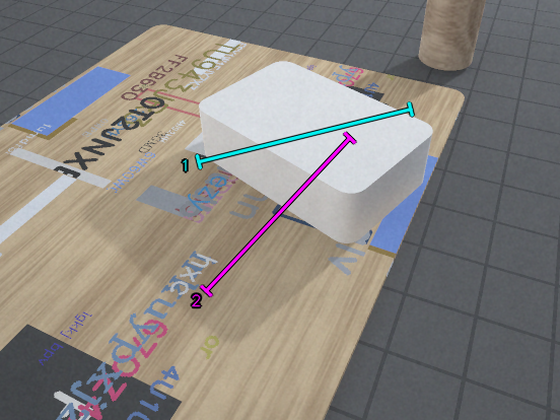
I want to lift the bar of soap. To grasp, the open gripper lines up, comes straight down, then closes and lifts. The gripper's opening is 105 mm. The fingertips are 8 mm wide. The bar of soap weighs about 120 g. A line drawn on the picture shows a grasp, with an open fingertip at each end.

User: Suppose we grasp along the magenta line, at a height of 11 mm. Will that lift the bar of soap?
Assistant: No
